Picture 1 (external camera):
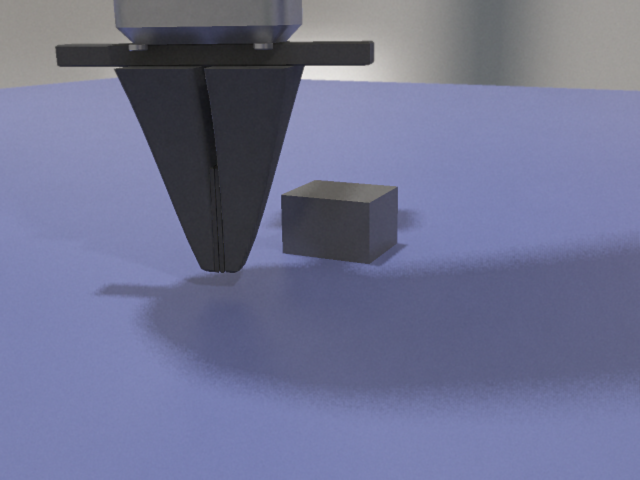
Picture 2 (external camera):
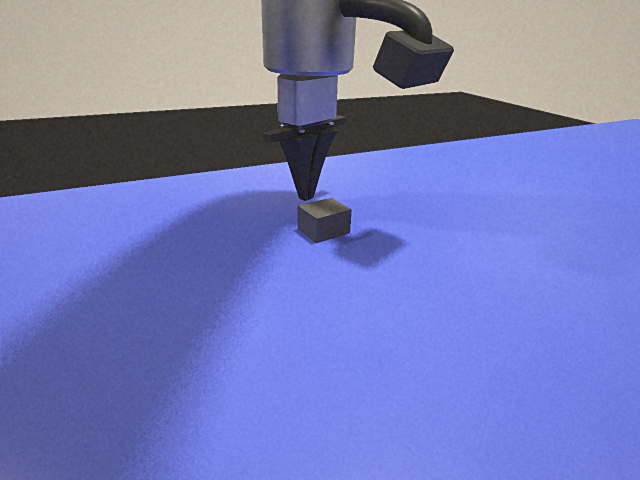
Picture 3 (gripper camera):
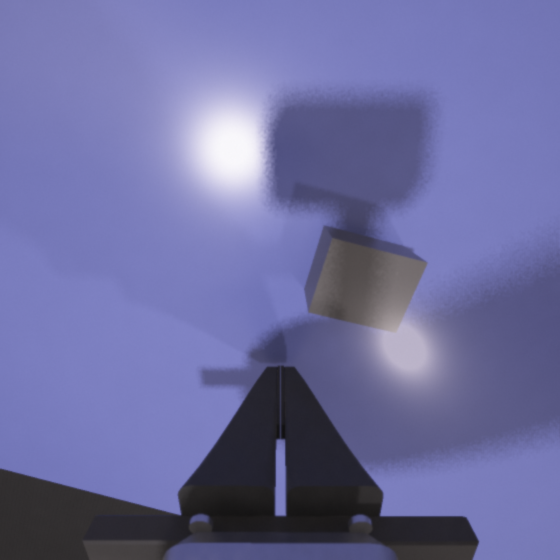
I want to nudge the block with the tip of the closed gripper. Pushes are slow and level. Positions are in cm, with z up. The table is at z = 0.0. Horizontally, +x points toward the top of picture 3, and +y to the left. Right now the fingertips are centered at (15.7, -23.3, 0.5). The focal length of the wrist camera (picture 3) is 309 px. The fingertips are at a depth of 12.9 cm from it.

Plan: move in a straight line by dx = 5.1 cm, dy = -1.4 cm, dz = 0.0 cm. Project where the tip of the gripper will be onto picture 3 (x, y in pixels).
(321, 254)

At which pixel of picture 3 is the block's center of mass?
(358, 277)

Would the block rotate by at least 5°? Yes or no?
Yes
